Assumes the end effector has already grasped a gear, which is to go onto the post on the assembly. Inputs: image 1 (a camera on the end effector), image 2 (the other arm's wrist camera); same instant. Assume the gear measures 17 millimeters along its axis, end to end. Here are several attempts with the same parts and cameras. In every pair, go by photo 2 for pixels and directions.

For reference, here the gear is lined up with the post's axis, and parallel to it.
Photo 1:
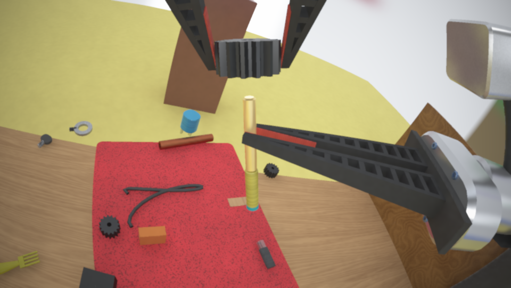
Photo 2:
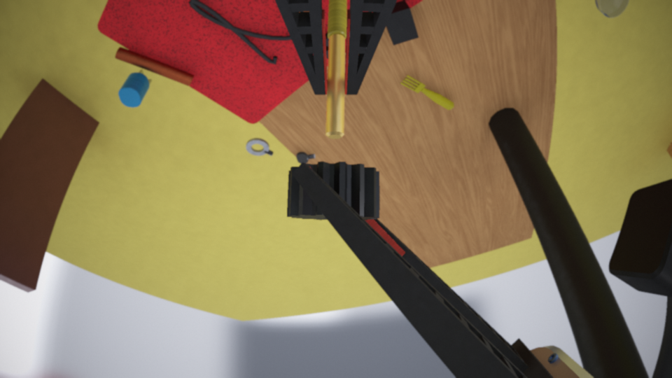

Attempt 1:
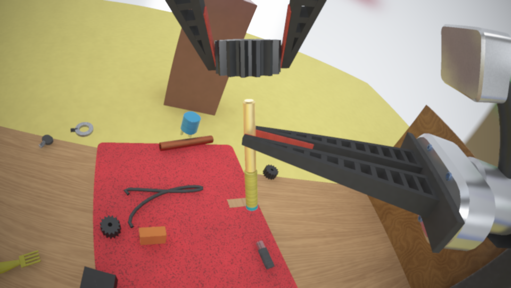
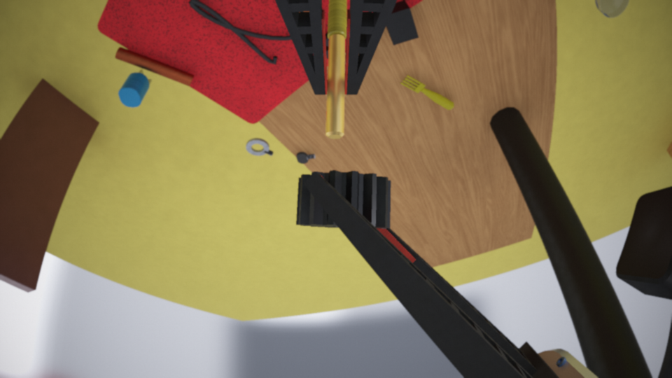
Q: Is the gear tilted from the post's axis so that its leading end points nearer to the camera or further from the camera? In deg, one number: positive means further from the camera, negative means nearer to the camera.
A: 0
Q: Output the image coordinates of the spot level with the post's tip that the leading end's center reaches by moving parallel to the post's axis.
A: (345, 136)
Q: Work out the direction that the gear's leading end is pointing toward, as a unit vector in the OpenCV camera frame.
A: [0.04, -0.99, 0.16]
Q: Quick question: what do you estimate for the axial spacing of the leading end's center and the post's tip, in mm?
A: 17.4 mm

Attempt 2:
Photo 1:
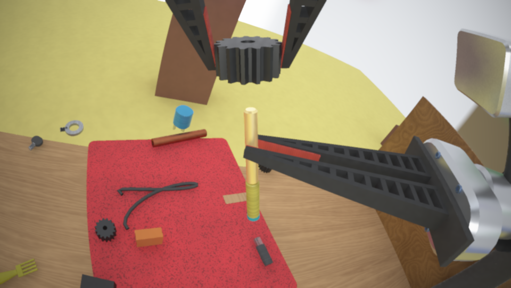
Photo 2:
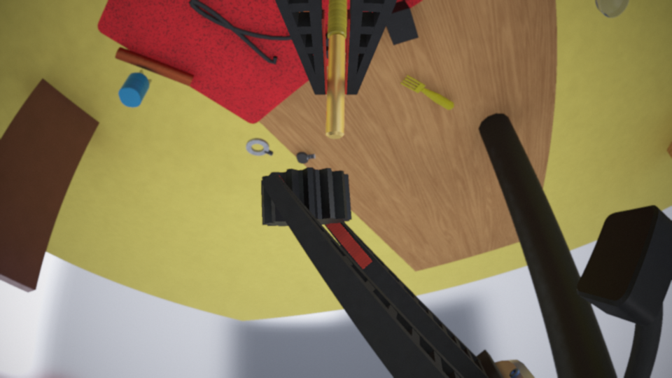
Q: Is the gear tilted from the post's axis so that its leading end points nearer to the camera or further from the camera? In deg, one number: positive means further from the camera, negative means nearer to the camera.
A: 2
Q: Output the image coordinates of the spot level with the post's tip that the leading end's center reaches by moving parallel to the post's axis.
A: (306, 139)
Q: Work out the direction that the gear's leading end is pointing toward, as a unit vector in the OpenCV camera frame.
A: [-0.07, -0.98, 0.18]
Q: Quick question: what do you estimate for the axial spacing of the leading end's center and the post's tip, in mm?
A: 16.1 mm
